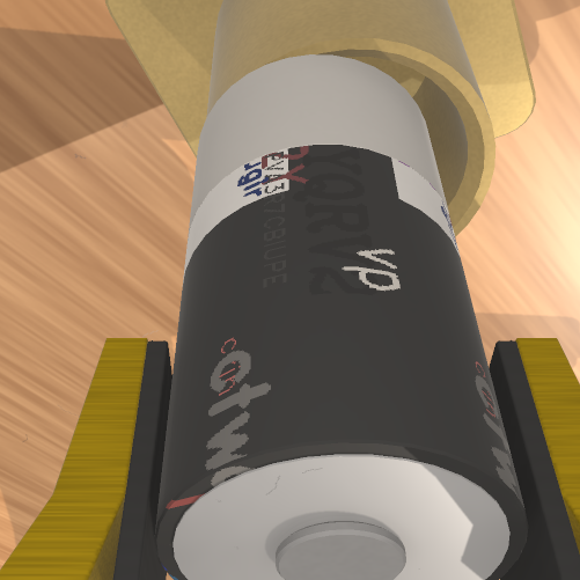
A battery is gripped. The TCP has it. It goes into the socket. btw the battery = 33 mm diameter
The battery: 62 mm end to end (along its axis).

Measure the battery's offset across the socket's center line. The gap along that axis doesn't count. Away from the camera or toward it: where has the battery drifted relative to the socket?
Toward it

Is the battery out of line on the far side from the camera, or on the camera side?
On the camera side, 3.3 mm.

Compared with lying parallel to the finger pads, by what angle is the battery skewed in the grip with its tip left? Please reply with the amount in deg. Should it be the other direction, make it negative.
0

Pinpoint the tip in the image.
(313,160)

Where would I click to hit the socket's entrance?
(347,175)

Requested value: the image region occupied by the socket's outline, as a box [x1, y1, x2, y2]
[227, 63, 469, 265]

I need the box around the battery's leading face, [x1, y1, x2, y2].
[198, 53, 428, 248]

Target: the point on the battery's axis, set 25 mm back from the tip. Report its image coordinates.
(321,279)

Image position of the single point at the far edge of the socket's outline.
(354,264)

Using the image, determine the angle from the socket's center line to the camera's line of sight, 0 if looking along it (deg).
36°

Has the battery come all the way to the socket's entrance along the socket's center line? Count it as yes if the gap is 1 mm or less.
Yes

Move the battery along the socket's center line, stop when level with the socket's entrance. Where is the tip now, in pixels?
(313,160)

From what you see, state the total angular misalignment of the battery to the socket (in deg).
0°
